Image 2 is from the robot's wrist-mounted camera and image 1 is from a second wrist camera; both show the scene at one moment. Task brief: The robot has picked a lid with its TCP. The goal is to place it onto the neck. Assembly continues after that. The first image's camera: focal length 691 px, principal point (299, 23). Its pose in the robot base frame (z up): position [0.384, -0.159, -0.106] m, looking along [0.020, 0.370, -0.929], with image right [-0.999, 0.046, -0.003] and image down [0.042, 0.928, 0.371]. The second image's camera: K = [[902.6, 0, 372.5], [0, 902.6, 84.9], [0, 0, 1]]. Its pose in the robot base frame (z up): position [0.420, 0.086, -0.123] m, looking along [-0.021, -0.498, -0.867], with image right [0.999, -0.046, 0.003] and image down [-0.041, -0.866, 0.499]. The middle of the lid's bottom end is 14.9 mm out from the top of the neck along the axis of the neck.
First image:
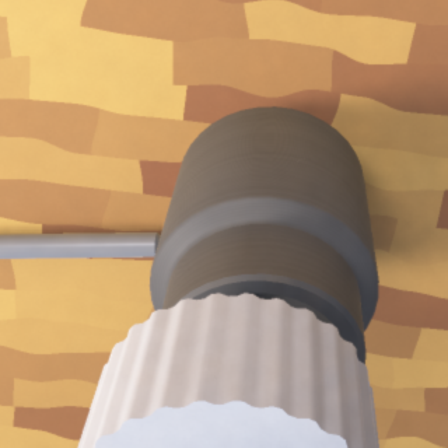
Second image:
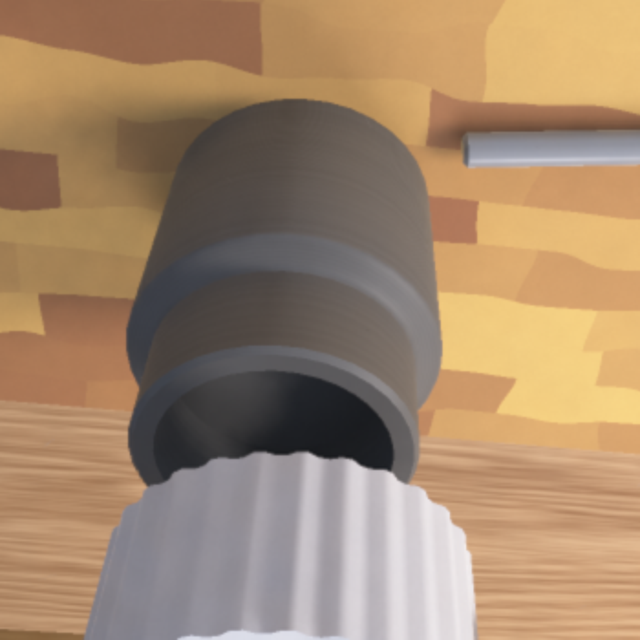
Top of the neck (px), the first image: (259, 361)
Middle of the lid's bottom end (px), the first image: (236, 402)
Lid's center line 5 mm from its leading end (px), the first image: (234, 425)
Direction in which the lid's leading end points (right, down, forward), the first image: [0.00, -0.35, 0.94]
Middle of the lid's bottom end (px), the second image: (290, 567)
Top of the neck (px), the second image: (274, 455)
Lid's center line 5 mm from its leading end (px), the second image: (287, 601)
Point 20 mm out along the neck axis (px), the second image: (260, 577)
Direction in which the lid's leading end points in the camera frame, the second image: [0.00, -0.52, 0.85]
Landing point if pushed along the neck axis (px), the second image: (297, 479)
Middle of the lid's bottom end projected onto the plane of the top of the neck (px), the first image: (242, 341)

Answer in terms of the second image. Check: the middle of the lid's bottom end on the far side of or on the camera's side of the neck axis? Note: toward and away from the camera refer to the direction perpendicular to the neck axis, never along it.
Far side

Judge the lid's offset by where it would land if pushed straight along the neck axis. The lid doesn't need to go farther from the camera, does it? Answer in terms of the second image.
No, it doesn't.

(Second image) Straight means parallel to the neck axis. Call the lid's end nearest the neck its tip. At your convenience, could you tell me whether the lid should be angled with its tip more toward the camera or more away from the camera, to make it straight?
Away
